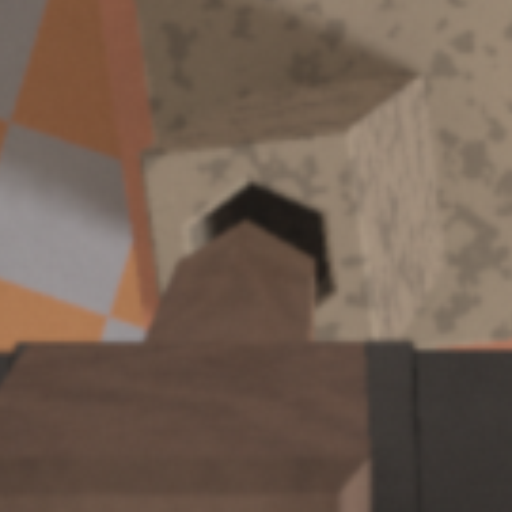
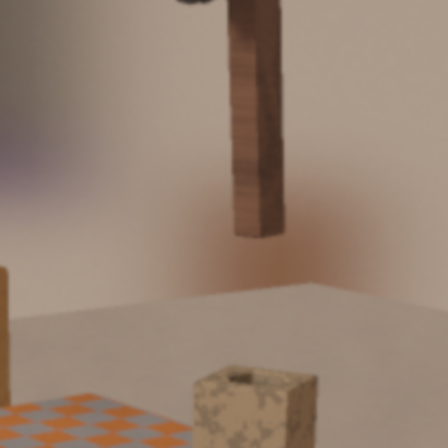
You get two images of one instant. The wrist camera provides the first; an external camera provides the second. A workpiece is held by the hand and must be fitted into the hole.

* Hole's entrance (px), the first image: [259, 259]
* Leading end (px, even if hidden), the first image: [247, 298]
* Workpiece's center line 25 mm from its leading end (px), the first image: [230, 370]
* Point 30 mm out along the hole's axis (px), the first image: [180, 329]
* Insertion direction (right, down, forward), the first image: [0.15, -0.15, 0.98]
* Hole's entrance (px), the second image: [257, 377]
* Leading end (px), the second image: [259, 232]
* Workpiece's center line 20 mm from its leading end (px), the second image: [256, 110]
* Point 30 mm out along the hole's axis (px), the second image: [263, 204]
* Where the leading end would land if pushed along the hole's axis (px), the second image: [254, 382]
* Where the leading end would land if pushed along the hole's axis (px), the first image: [306, 241]

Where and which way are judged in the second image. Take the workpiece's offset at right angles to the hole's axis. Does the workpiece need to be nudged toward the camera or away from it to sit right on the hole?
Away from it

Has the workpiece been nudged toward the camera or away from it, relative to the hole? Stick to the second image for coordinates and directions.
Toward it

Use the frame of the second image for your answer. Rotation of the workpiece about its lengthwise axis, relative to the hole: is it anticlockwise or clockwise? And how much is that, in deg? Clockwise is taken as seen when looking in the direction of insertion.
7° clockwise

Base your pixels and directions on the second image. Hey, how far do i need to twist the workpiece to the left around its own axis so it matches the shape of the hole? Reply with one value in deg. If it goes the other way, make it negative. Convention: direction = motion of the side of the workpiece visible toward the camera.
-7

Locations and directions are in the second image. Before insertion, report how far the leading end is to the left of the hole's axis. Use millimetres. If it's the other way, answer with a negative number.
0.5

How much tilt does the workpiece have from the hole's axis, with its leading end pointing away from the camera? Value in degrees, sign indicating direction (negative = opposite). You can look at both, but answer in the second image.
7

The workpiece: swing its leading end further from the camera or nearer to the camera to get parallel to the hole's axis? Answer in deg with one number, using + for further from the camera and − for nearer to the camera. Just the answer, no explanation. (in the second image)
-7

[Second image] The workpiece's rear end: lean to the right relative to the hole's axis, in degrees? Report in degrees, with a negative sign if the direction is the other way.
-3
